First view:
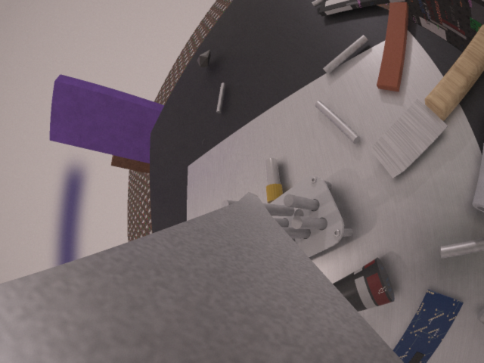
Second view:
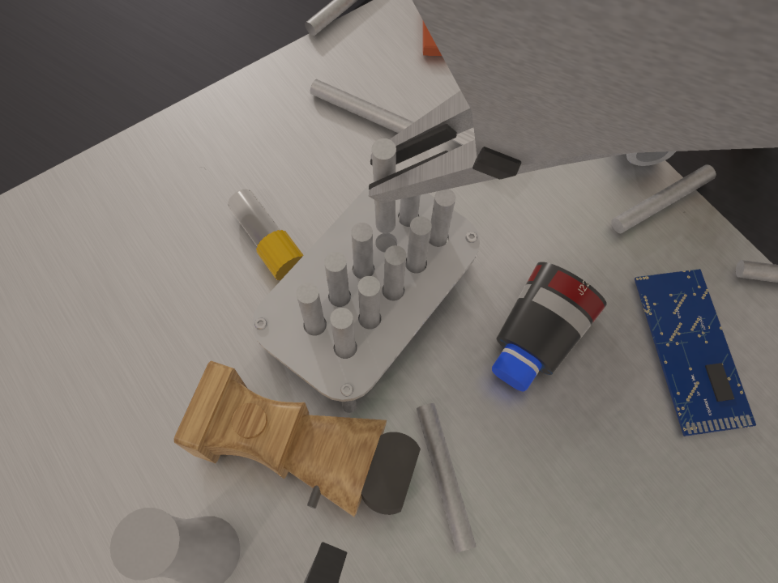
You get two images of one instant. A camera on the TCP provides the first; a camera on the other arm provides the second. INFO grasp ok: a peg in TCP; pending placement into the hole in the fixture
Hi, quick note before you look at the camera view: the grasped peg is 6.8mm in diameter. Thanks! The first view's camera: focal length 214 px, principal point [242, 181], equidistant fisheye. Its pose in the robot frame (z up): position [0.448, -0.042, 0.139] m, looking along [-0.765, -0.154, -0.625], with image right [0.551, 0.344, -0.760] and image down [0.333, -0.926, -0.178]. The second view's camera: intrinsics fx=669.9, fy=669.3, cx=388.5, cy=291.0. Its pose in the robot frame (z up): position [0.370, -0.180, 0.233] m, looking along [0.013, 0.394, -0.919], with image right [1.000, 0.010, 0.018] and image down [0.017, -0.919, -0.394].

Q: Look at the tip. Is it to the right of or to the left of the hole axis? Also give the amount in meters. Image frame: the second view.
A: left, 0.0005 m

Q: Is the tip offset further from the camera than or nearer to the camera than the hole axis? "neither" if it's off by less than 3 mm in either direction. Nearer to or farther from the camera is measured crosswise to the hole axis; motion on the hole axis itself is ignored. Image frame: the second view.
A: neither

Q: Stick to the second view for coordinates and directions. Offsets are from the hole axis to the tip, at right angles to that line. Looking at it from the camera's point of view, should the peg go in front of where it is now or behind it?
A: front

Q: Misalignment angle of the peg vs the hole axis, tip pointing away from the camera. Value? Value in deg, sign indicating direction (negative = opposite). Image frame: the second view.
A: 4

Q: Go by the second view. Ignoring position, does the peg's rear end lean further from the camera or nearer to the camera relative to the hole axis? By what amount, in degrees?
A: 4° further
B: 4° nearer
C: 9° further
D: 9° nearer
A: B
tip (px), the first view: [290, 210]
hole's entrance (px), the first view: [298, 214]
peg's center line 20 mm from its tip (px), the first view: [267, 209]
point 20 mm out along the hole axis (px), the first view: [279, 212]
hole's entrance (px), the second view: [386, 242]
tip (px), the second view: [385, 224]
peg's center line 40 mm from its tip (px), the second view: [384, 164]
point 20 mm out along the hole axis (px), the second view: [387, 214]
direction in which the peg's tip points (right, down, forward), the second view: [0.00, 0.34, 0.94]
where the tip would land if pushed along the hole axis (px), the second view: [385, 238]
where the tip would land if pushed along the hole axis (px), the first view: [299, 212]
